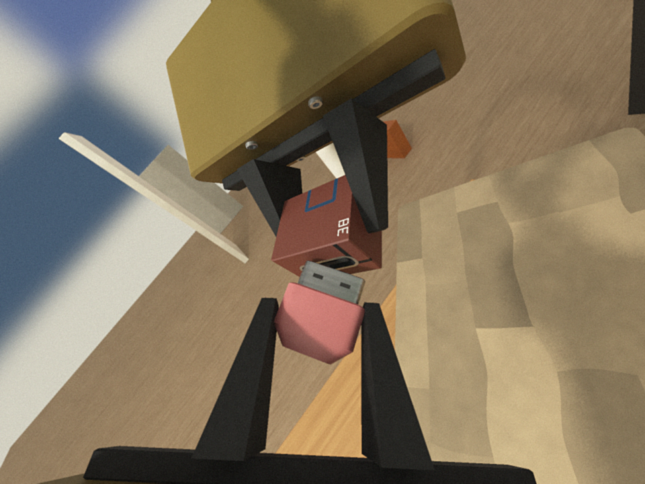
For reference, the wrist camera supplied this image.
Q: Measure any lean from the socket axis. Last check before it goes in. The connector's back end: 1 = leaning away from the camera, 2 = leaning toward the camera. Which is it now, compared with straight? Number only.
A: 1

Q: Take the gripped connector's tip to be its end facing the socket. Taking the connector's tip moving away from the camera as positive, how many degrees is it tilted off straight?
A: -10.6°

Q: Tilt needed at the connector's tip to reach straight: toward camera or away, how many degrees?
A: Away, 10.6°

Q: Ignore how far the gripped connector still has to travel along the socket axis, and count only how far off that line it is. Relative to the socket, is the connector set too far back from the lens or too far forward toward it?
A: Too far forward toward the lens, 4.6 mm.

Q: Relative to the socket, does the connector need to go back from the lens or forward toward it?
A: Back from the lens, 4.6 mm.

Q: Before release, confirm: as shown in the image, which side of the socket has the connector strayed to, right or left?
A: Right

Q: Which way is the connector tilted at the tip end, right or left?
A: Right
